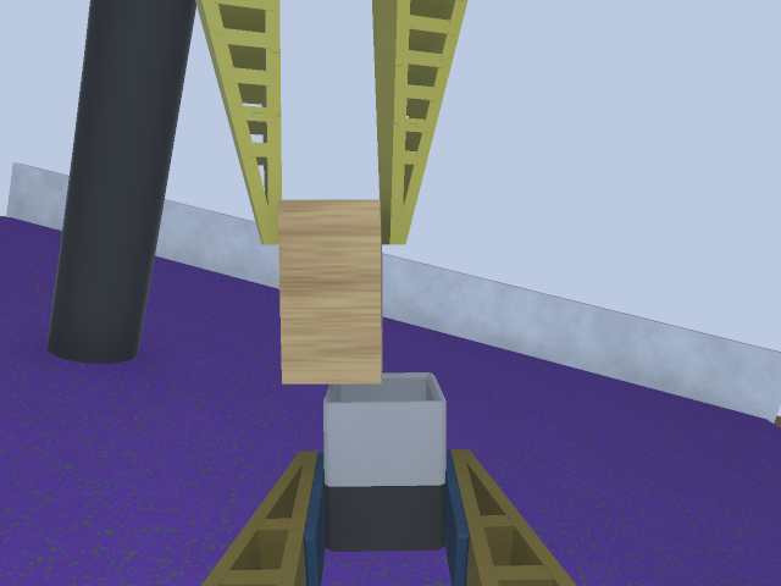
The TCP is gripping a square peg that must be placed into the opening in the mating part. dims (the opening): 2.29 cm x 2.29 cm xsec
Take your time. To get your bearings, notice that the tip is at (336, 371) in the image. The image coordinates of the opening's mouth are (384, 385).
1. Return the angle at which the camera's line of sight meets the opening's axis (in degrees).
75
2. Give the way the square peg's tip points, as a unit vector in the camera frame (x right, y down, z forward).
[0.00, 1.00, 0.09]
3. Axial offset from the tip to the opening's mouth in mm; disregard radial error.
3.4 mm
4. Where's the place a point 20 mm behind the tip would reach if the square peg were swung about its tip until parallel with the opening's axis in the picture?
(335, 291)
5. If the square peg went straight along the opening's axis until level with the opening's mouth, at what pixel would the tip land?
(336, 385)
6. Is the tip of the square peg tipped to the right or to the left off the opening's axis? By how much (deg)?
0°
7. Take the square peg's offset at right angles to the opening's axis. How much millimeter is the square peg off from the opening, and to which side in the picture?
11.7 mm to the left
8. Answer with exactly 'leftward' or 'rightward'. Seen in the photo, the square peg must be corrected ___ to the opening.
rightward
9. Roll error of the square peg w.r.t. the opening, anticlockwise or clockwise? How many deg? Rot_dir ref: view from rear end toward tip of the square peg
1° clockwise
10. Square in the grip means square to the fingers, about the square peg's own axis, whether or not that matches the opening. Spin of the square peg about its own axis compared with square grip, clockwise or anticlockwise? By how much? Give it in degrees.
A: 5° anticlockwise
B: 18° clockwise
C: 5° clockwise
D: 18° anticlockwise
B
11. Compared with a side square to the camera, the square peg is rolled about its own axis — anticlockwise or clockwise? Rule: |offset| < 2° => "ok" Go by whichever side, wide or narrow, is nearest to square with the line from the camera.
clockwise
